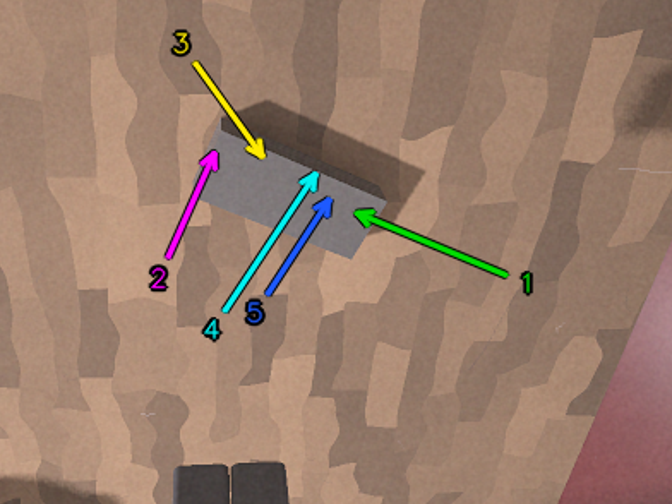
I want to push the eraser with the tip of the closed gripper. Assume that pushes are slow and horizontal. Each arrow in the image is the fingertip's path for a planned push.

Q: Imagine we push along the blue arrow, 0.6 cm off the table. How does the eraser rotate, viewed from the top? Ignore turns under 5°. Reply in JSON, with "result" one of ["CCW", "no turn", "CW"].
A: {"result": "CCW"}
